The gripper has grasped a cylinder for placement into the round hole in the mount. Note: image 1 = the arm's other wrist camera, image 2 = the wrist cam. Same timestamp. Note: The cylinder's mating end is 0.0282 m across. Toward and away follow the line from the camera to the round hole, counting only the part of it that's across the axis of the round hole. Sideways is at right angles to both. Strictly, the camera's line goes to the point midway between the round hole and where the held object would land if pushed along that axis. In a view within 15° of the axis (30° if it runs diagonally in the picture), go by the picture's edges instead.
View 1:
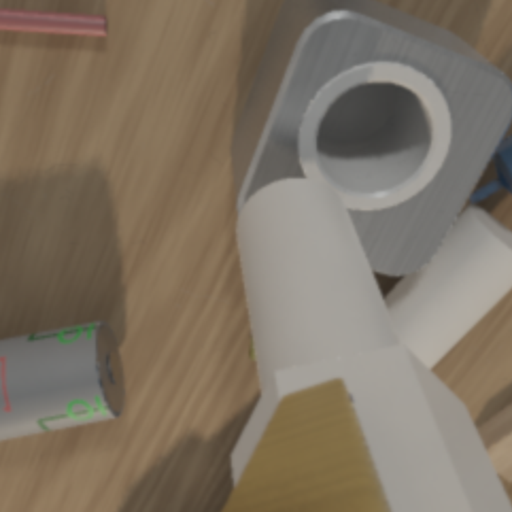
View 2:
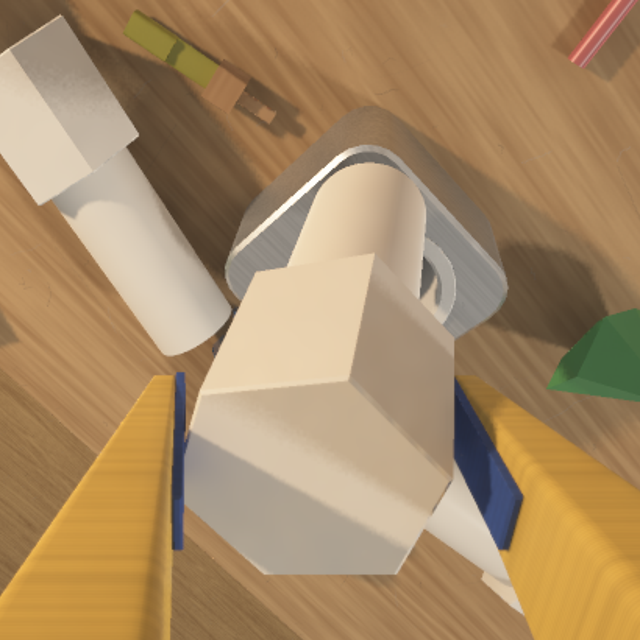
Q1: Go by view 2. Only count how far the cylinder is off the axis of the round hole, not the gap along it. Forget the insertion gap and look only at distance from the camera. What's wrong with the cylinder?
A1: Too close to the camera.
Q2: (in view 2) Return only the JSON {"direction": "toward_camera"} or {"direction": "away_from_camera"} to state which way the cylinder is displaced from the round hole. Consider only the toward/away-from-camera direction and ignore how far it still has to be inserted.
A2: {"direction": "toward_camera"}
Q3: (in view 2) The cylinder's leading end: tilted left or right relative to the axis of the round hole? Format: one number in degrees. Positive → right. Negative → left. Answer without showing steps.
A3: 5
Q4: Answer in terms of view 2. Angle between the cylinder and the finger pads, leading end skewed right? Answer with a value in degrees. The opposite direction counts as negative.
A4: 16
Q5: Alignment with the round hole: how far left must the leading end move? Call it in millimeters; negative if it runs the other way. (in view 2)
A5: -3.9
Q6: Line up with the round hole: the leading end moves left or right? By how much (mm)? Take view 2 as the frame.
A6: right, 3.9 mm
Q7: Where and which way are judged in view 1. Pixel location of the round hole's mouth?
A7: (375, 141)
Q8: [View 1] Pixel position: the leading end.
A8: (292, 227)
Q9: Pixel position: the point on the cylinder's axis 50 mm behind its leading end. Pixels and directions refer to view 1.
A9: (332, 371)
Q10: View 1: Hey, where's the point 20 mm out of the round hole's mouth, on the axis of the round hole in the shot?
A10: (395, 174)
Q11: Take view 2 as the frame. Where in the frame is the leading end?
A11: (367, 217)
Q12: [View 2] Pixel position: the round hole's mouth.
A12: (381, 293)
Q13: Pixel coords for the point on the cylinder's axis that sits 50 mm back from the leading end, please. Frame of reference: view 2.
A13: (344, 314)
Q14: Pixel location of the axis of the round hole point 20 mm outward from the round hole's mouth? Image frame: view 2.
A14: (382, 328)
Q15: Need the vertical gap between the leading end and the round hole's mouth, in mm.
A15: 12.8 mm
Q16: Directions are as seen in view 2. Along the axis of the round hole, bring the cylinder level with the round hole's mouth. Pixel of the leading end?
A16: (368, 199)
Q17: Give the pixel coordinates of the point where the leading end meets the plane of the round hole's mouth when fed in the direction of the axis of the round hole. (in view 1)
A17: (286, 203)
